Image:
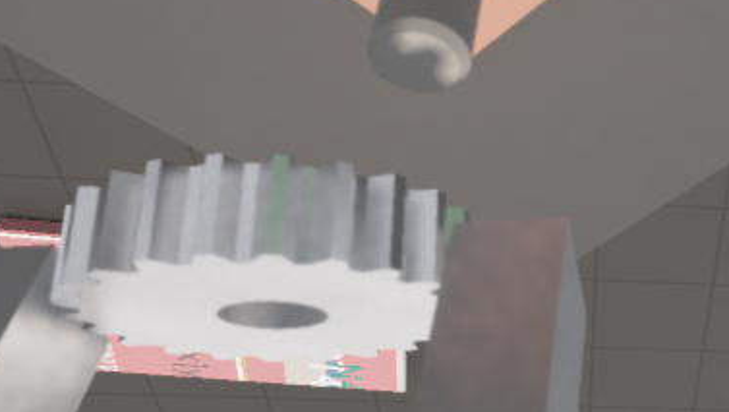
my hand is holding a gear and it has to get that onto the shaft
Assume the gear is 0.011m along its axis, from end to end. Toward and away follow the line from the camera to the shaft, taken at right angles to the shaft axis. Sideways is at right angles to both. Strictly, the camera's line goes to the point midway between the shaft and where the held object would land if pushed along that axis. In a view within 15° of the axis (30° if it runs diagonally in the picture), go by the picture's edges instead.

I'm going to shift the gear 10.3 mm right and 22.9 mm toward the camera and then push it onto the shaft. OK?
Not yet. Swing the gear's rear end 9° left and 19° toward the camera, pivoting on its leading end. Then make that move, and slide it straight on.
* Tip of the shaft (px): [417, 63]
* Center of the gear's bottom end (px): [281, 227]
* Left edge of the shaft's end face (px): [376, 52]
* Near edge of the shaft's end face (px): [426, 34]
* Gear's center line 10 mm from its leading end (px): [273, 307]
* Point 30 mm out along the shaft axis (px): [373, 267]
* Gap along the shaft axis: 9.7 mm
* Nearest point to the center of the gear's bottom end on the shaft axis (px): [404, 122]
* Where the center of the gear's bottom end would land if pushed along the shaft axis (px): [298, 167]
